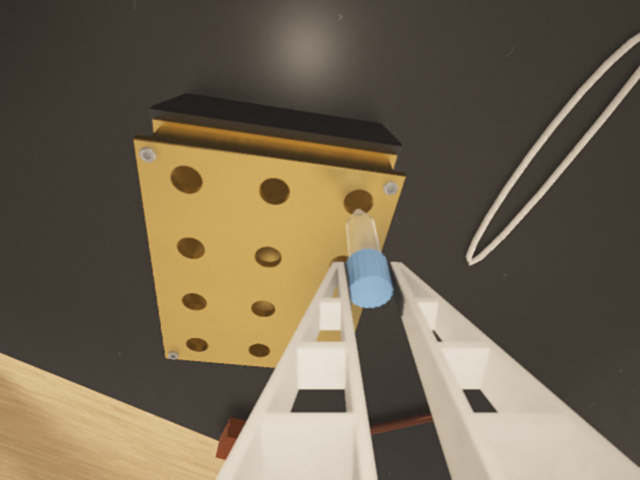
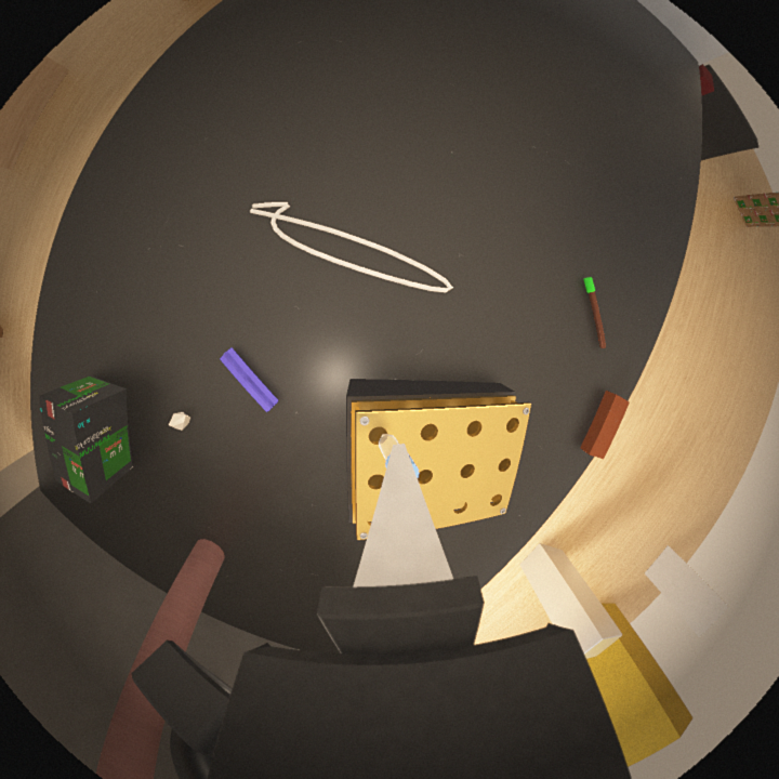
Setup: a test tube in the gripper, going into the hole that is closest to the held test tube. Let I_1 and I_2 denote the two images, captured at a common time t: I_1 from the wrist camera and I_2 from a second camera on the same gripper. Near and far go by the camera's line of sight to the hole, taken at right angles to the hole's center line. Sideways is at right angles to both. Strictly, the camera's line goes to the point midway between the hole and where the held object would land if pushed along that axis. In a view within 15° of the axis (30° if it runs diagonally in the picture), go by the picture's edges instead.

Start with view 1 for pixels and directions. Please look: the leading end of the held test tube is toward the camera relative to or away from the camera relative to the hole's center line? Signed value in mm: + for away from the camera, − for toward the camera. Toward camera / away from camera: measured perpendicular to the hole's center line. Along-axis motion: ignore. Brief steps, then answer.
View 1: tip at (358, 211), hole at (358, 202)
View 2: tip at (383, 436), hole at (378, 435)
Let g be the gap along the axis, d the offset away from view 1's camera, and s the offset to the right in view 1
s ≈ -0.8 mm
In view 1 it looks 3.9 mm out along the axis: 0.53 g + 0.85 d = 3.9
In view 2 it looks 3.2 mm across the axis (right is positive): 0.99 d + 0.11 s = 3.2
Solving: g = 2.0 mm, d = 3.3 mm
Final answer: 3.3
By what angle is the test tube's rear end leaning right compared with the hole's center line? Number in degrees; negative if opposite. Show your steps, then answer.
Tip at (358, 211)
50 mm back along its center line: (370, 292)
If it were straight, that would be at (371, 292)
The difference has a component of 0.9 px left
At about 3.01 px/mm, that's 0.9 / 3.01 = 0.3 mm
Its rear end leans asin(0.3 / 50) = 0° that way
Final answer: 0
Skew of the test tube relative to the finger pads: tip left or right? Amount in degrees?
0°
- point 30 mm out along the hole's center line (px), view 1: (365, 244)
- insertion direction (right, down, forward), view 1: [-0.01, -0.60, 0.80]
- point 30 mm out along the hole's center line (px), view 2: (389, 456)
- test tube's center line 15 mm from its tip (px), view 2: (389, 446)
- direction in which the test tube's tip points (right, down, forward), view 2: [-0.24, -0.28, 0.93]
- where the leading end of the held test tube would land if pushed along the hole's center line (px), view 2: (383, 434)
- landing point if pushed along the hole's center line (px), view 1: (357, 209)
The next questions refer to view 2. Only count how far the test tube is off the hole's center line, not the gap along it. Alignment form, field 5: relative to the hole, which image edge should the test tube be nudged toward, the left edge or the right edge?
Left edge
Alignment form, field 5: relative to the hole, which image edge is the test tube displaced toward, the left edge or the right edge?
Right edge
